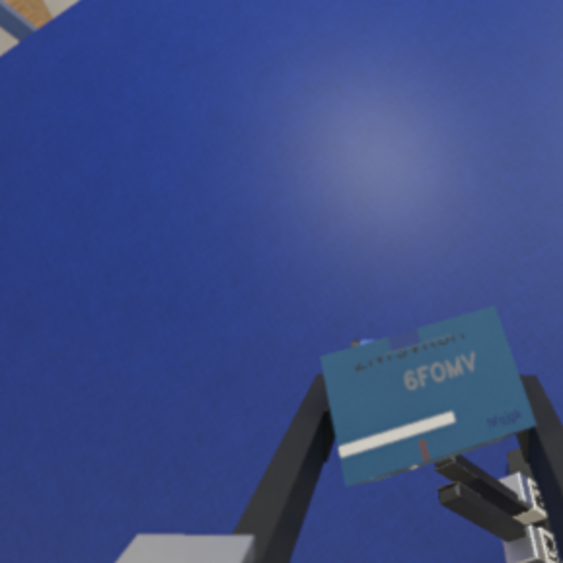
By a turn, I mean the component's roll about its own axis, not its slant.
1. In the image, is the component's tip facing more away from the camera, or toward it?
away
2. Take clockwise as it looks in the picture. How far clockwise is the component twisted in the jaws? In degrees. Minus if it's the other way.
-16
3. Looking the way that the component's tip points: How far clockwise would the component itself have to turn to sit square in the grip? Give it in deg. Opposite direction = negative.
16
